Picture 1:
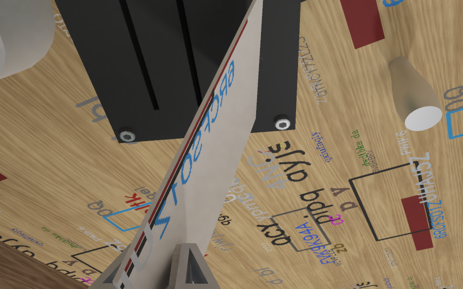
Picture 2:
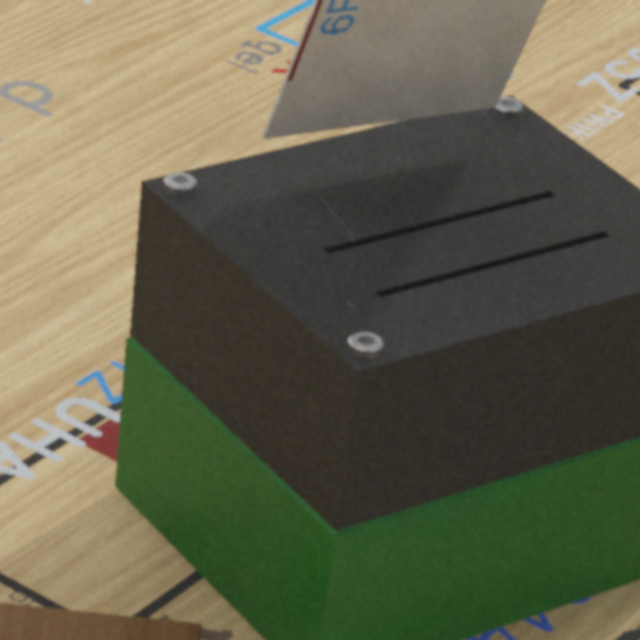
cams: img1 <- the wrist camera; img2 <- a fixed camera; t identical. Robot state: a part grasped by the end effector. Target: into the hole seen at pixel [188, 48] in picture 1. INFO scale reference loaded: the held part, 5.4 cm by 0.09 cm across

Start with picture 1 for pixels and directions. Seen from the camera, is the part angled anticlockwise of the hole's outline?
No
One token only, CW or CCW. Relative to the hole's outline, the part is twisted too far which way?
CW
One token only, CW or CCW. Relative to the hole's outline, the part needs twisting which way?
CCW
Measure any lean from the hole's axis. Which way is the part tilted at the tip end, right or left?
Right
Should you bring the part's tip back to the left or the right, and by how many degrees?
The left, 19°
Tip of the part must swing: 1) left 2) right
1
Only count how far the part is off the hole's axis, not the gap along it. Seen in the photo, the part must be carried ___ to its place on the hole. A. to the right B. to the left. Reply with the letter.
B
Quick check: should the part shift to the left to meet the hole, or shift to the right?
It should shift to the left.
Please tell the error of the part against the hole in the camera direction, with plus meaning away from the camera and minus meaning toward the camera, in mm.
-2.3 mm
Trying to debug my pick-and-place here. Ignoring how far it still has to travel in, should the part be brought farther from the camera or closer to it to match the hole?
Farther
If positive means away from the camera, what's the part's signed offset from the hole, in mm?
-2.3 mm
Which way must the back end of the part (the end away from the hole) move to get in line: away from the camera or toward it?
Toward it
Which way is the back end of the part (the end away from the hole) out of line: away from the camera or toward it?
Away from the camera
